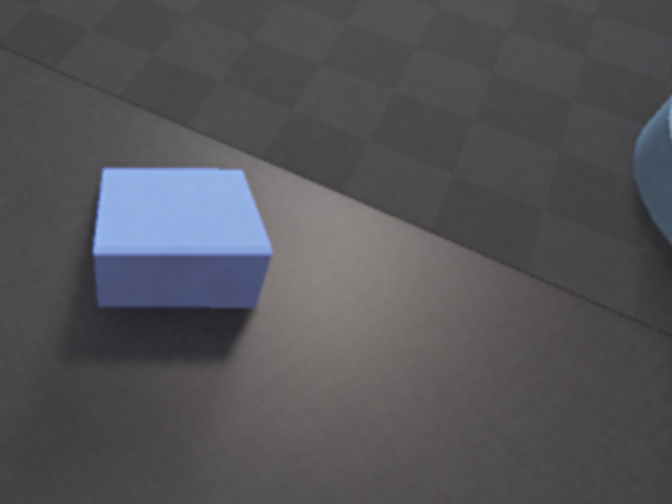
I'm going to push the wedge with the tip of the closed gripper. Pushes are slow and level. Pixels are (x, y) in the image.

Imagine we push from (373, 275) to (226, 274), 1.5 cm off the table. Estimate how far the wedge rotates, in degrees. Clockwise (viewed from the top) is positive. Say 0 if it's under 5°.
23
